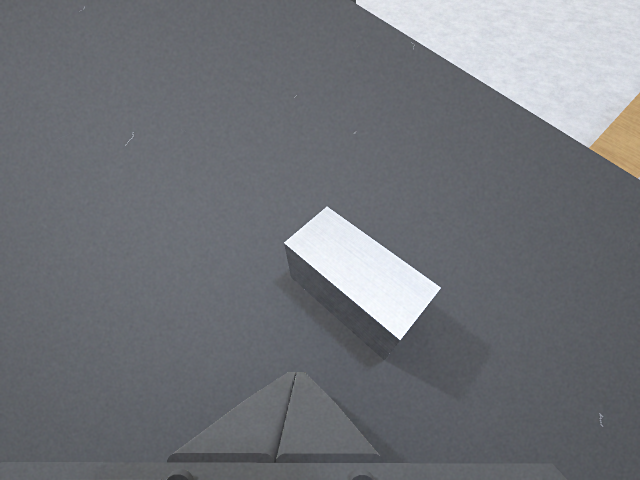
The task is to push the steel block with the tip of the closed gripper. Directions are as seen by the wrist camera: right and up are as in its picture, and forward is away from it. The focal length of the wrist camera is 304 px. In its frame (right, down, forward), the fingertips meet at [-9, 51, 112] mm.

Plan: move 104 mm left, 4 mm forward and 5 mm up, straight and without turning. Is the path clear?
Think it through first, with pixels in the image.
Path of the gripper's tip: [296, 376] to [26, 359]
Height above the table: 13 mm to 13 mm
Nothing is in the way.
Answer: Yes

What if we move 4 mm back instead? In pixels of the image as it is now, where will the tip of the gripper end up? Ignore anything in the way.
[295, 381]

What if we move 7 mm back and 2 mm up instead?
[294, 381]
